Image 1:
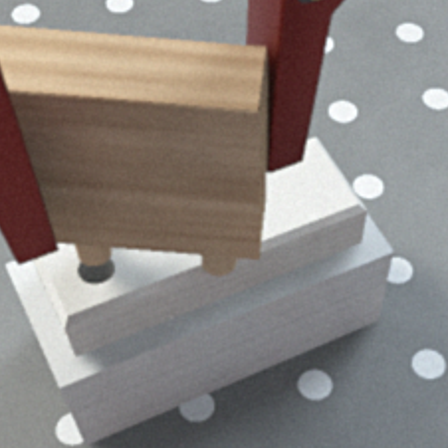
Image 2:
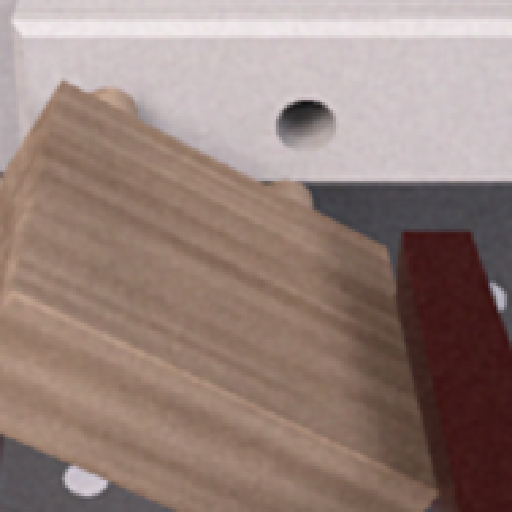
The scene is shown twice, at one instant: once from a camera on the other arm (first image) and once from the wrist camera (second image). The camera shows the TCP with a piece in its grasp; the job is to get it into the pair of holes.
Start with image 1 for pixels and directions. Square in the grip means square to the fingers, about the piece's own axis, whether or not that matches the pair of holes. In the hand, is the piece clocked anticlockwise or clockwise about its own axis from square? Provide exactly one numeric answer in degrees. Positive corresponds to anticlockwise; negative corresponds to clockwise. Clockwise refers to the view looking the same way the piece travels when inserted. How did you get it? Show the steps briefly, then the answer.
Across its leading end, its midline runs from (78, 251) to (235, 264)
Square in the fingers, that would run from (82, 286) to (228, 231)
So it's rolled about 31° clockwise
So: -31

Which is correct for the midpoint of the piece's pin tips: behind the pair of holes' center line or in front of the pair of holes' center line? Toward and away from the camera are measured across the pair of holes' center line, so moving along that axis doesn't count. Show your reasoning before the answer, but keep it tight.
Image 1: leading end at (157, 258), pair of holes at (154, 247)
Image 2: leading end at (198, 156), pair of holes at (204, 126)
Let g be the gap along the axis, d the offset away from image 1's camera, and s the offset to the right in image 1
s ≈ 0.3 mm
In image 1 it looks -2.7 mm out along the axis: 0.61 g + 0.79 d = -2.7
In image 2 it looks 4.6 mm out along the axis: 0.51 g - 0.84 d + 0.21 s = 4.6
Solving: g = 1.4 mm, d = -4.5 mm
So: in front

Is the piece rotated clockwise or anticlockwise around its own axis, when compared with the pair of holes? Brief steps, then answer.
Across its leading end, its midline runs from (78, 251) to (235, 264)
Matched to the pair of holes, that would run from (82, 286) to (228, 231)
So it's rolled about 31° clockwise
So: clockwise

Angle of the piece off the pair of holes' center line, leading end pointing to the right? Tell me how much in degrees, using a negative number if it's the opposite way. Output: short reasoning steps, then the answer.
Leading end at (157, 258)
50 mm back along its center line: (130, 105)
If it were straight, that would be at (130, 105)
The difference has a component of 0.0 px to the right
At about 5.12 px/mm, that's 0.0 / 5.12 = 0.0 mm
Its tail end leans asin(0.0 / 50) = 0° that way
So: 0

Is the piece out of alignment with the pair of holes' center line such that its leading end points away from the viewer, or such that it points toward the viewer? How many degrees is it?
0°
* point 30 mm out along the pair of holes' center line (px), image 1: (139, 164)
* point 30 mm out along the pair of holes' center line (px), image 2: (203, 243)
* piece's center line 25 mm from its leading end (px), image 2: (196, 256)
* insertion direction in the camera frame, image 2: [0.00, -0.41, 0.91]
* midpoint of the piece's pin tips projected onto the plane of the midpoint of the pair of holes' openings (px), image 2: (198, 151)
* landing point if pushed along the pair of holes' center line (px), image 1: (157, 261)

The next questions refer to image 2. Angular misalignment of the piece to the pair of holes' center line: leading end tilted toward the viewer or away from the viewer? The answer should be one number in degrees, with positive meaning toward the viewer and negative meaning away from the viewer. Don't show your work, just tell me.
0

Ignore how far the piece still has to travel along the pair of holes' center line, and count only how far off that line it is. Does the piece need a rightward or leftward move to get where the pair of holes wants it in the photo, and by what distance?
Rightward, 0.9 mm
